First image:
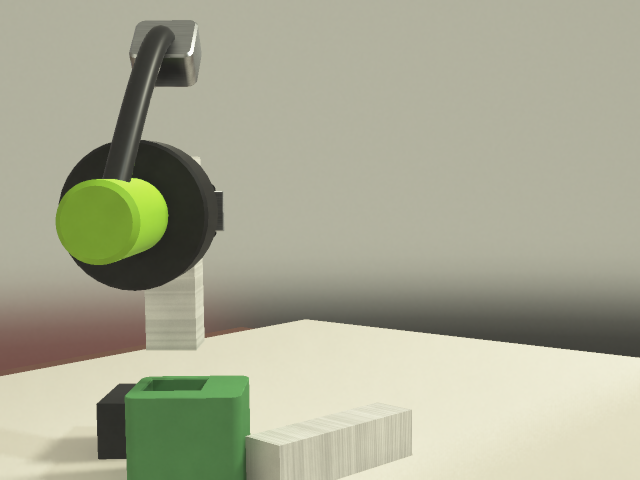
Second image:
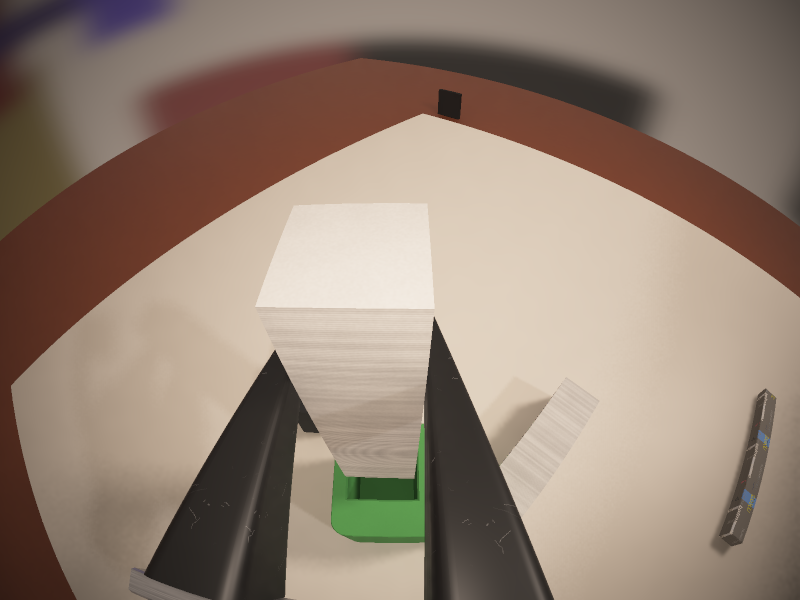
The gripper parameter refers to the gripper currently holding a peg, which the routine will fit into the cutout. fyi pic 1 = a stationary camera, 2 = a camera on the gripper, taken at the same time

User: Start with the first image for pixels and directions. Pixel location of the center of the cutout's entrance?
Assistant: (175, 384)
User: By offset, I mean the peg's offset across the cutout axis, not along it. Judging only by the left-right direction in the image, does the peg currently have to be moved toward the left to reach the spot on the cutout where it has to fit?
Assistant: Yes
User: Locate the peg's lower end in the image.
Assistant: (176, 346)
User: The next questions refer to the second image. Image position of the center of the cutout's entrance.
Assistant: (382, 466)
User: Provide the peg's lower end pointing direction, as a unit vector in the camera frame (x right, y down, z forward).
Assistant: [0.01, 0.66, 0.75]
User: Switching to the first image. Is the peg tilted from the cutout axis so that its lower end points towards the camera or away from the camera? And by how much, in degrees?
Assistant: 0 degrees
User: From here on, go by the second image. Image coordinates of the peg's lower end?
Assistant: (380, 446)
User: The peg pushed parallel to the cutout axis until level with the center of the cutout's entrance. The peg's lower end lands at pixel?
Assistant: (383, 459)
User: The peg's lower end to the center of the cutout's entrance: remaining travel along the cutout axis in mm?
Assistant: 25 mm
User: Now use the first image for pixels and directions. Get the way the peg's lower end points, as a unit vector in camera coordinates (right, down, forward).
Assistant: [0.02, 1.00, 0.07]
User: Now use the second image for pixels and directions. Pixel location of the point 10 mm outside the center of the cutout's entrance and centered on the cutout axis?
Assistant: (381, 462)
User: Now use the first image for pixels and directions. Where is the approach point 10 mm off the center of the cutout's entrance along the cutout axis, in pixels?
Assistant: (175, 369)
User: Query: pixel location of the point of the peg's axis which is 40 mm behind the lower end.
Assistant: (174, 286)
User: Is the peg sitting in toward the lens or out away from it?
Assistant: out
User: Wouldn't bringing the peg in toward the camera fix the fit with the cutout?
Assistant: Yes
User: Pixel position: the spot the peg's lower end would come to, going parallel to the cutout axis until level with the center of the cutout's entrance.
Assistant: (177, 382)
